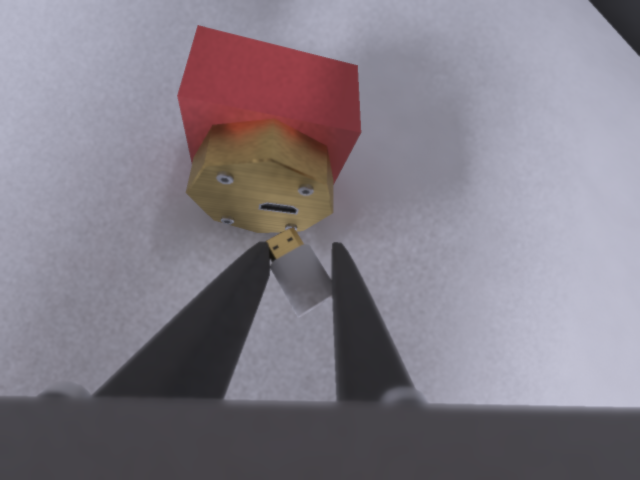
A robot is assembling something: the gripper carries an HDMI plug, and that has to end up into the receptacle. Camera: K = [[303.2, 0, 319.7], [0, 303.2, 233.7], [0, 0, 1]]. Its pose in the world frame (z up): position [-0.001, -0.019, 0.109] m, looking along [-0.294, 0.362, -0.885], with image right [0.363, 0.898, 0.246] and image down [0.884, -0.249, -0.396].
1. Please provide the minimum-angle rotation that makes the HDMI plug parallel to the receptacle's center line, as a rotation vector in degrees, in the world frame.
[1, 2, -33]
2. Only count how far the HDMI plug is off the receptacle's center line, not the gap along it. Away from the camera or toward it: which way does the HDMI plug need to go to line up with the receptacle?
away
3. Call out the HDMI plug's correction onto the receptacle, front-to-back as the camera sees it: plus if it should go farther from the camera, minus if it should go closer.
+3 mm
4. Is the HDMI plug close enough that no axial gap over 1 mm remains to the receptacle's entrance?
no
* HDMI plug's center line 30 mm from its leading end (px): (318, 304)
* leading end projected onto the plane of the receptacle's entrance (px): (280, 204)
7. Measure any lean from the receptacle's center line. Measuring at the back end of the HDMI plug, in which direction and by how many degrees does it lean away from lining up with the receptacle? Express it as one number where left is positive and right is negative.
-33°
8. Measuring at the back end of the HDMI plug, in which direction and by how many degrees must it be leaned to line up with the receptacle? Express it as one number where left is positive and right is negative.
+33°
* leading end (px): (278, 236)
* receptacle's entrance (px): (279, 208)
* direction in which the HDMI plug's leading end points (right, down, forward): [-0.52, -0.81, 0.27]
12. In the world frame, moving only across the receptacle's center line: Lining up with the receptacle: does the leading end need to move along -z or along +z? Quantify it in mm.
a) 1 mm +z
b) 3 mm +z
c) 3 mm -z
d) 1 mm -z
c
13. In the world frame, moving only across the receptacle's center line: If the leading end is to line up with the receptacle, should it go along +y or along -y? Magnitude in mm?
0 mm
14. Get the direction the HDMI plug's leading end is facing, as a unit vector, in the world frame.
[-0.99, -0.17, -0.04]
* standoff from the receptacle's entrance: 14 mm
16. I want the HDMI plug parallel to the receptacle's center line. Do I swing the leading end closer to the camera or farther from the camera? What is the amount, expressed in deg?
0 deg
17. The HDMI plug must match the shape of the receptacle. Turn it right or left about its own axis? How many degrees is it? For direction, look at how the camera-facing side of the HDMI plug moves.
right, 15 deg
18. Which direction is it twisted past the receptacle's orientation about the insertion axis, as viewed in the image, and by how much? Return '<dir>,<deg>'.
counterclockwise,15
